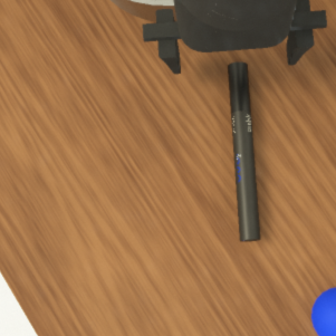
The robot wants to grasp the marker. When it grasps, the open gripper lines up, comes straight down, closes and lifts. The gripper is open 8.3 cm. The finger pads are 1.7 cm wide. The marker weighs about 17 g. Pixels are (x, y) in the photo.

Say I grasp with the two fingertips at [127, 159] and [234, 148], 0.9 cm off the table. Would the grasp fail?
Yes
